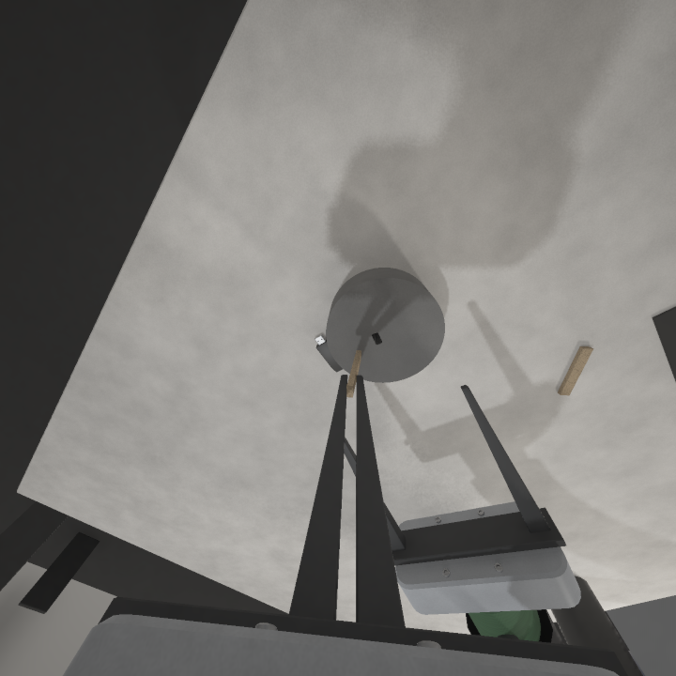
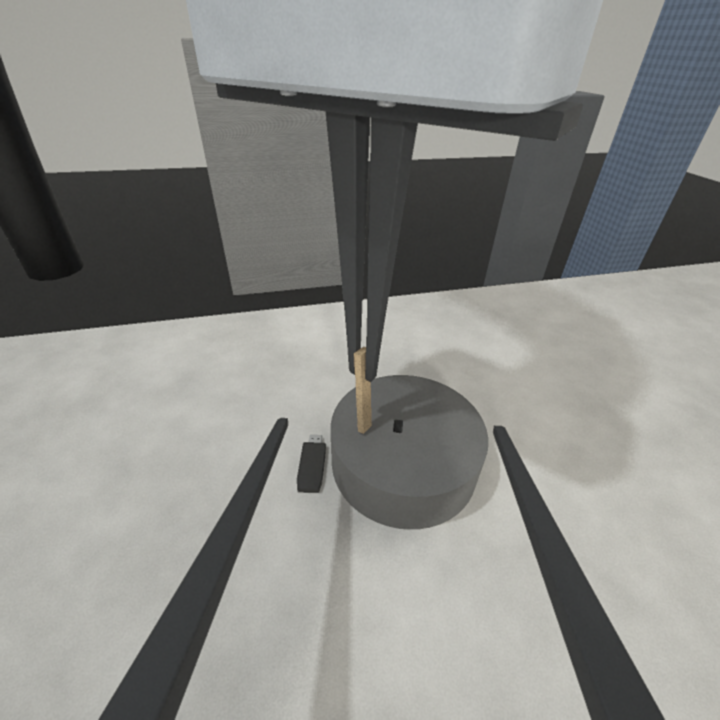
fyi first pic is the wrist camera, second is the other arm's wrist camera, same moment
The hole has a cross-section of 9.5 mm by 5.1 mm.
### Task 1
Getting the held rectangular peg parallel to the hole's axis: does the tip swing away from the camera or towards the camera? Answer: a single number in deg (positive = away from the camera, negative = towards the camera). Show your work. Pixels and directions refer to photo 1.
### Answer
If it were straight, the held rectangular peg would be seen about 32° from end-on
It's seen about 27° from end-on
Its back end leans 32 - 27 = 5° towards the camera, so its tip points away from the camera
So: -5

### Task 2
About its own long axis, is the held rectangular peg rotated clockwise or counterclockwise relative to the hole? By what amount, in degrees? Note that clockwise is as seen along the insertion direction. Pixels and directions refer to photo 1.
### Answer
clockwise, 25 degrees

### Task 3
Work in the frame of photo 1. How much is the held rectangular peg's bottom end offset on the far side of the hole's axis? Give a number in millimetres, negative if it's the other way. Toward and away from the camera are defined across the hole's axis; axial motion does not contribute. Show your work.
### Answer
Photo 1: tip at (358, 355), hole at (377, 338)
Photo 2: tip at (364, 427), hole at (398, 425)
Let g be the gap along the axis, d the offset away from photo 1's camera, and s the offset to the right in photo 1
s ≈ -14.6 mm
In photo 1 it looks 10.2 mm out along the axis: 0.47 g + 0.88 d + 0.07 s = 10.2
In photo 2 it looks -3.5 mm out along the axis: 0.67 g - 0.71 d - 0.23 s = -3.5
Solving: g = 2.1 mm, d = 11.6 mm
So: 11.6

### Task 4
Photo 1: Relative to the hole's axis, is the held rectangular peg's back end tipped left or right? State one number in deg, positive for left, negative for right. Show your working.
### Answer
Tip at (358, 355)
30 mm back along its center line: (353, 375)
If it were straight, that would be at (359, 379)
The difference has a component of 5.1 px left
At about 1.53 px/mm, that's 5.1 / 1.53 = 3.3 mm
Its back end leans asin(3.3 / 30) = 6° that way, so its tip points right
So: 6
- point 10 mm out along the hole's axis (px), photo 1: (378, 345)
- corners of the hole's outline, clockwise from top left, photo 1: (371, 334), (377, 332), (382, 342), (376, 345)
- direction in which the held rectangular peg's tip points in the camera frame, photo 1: [0.20, -0.37, 0.91]
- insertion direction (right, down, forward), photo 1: [0.08, -0.45, 0.89]
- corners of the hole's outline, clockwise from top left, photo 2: (394, 418), (403, 420), (402, 433), (392, 431)
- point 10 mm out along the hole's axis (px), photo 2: (399, 413)
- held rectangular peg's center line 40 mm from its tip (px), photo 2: (362, 365)
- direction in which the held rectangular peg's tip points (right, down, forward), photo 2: [0.03, 0.85, 0.52]
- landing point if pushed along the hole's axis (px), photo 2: (364, 430)
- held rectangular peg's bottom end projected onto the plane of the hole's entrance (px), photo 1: (358, 353)

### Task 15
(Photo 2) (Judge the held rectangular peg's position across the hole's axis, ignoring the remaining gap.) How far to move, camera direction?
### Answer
5.4 mm away from the camera.

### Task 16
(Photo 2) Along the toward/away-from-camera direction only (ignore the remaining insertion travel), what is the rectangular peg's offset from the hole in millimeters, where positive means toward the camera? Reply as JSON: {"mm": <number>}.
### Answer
{"mm": 5.4}
